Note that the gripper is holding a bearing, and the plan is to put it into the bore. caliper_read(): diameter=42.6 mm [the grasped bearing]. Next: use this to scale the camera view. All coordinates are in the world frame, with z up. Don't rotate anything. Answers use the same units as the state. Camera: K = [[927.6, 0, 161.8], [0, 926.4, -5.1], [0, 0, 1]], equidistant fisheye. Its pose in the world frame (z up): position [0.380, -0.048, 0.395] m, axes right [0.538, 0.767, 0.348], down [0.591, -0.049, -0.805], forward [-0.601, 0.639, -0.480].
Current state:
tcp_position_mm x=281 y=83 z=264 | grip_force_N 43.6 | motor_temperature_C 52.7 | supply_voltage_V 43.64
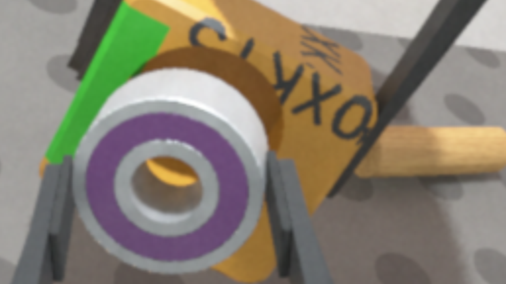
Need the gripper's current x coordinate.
281 mm

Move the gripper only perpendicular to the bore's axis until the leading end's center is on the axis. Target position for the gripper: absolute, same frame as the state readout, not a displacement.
x=283 y=85 z=265
